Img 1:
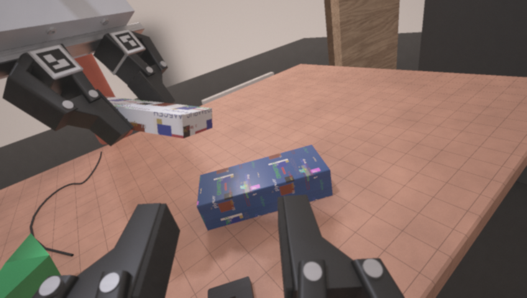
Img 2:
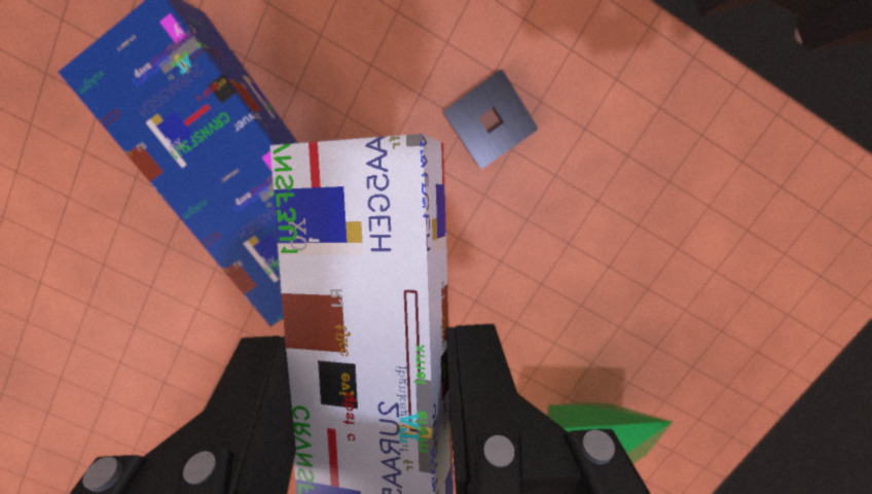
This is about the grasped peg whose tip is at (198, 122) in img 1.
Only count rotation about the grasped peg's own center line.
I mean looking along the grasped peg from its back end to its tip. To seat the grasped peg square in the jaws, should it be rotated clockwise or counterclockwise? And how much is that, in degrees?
Clockwise, 16°
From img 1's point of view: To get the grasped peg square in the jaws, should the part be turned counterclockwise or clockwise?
Counterclockwise
